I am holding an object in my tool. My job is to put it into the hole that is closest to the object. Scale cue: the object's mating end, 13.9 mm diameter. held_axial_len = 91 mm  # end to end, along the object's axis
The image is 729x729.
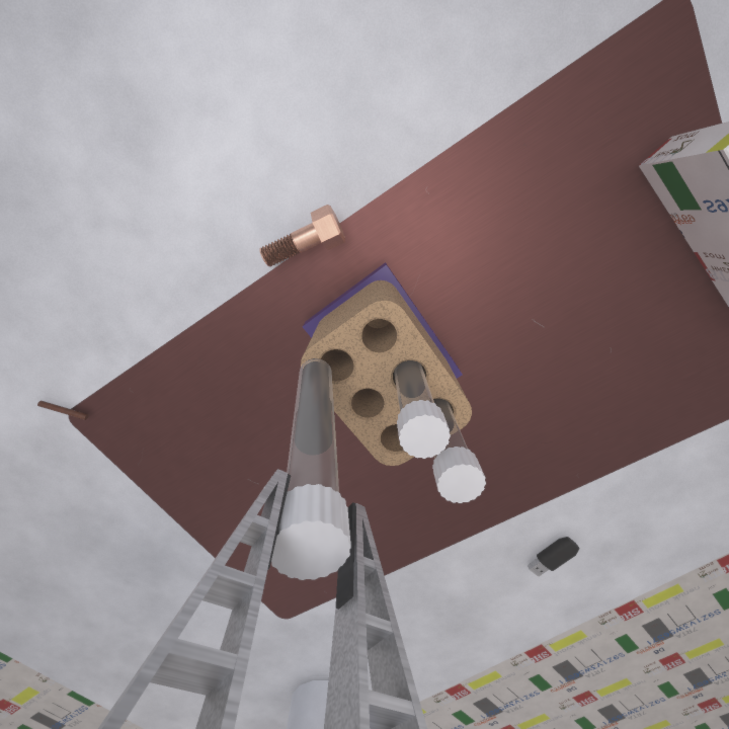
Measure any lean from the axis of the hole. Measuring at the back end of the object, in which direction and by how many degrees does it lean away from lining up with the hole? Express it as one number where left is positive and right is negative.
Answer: -7°

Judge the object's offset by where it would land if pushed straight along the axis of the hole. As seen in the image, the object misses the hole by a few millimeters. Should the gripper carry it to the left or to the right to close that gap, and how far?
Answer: To the right, 8.2 mm

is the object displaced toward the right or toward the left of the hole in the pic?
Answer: toward the left

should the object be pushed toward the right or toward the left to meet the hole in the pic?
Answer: toward the right
